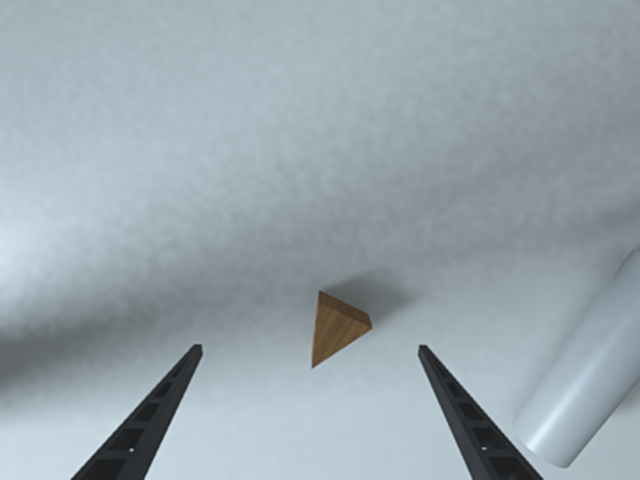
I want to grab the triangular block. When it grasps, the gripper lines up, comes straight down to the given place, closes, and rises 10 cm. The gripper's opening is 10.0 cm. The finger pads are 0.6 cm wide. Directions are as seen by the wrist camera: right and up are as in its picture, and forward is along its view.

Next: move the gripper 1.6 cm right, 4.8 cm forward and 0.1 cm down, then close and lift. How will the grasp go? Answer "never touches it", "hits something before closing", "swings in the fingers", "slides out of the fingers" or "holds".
holds

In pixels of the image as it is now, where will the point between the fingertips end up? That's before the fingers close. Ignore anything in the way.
(340, 324)

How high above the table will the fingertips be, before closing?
1.0 cm

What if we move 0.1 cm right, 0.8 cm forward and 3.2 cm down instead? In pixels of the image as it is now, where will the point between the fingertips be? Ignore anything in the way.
(314, 409)

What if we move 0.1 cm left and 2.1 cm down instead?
(309, 394)

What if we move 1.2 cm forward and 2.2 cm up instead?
(311, 297)

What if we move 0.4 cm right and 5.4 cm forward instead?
(320, 320)
